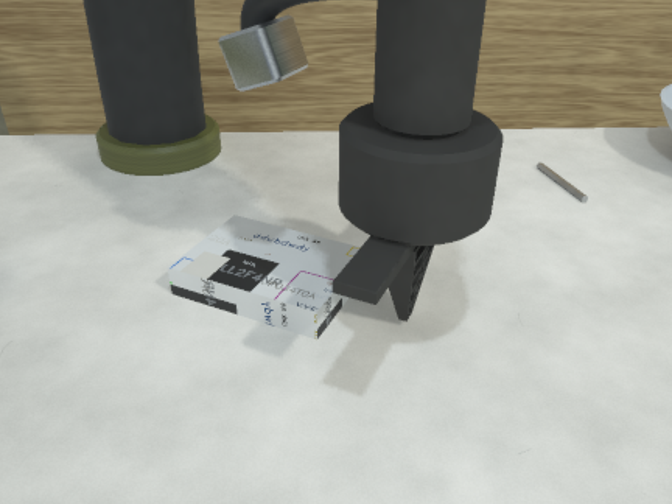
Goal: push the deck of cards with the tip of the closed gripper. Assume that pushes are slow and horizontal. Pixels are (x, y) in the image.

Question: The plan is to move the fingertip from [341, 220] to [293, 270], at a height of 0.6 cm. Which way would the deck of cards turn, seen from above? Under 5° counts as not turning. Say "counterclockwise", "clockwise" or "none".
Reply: clockwise
